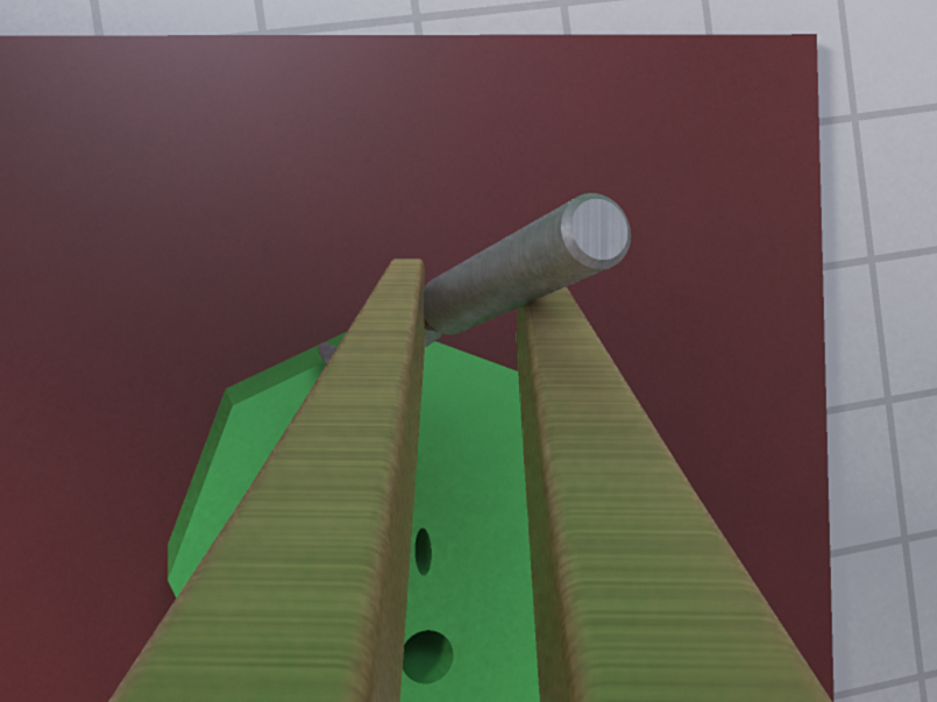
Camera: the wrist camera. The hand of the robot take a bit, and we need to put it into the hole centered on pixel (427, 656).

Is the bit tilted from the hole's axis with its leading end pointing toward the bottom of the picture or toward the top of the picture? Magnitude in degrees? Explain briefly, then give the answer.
Leading end at [335, 361]
50 mm back along its center line: [464, 296]
If it were straight, that would be at [395, 400]
The difference has a component of 101.5 px toward the top of the picture
At about 9.25 px/mm, that's 101.5 / 9.25 = 11.0 mm
Its tail end leans asin(11.0 / 50) = 13° that way, so its leading end points toward the bottom of the picture
So: down, 13 degrees
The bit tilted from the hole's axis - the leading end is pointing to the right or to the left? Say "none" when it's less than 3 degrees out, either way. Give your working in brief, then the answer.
Leading end at [335, 361]
50 mm back along its center line: [464, 296]
If it were straight, that would be at [395, 400]
The difference has a component of 72.8 px to the right
At about 9.06 px/mm, that's 72.8 / 9.06 = 8.0 mm
Its tail end leans asin(8.0 / 50) = 9° that way, so its leading end points to the left
So: left
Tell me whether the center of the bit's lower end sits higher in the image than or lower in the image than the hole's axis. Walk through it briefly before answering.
Leading end at [335, 361], hole at [427, 656]
Gap along the axis ≈ 4.2 mm
Pushed straight in, it lands at [331, 359]
Its miss has a component of 301.6 px toward the top of the picture
Scale that way ≈ 6.61 px/mm
Offset = 301.6 / 6.61 = 45.6 mm
So: higher
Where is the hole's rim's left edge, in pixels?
[400, 658]
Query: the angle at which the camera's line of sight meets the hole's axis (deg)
21 degrees
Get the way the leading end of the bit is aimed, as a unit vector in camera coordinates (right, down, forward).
[-0.35, 0.20, 0.92]
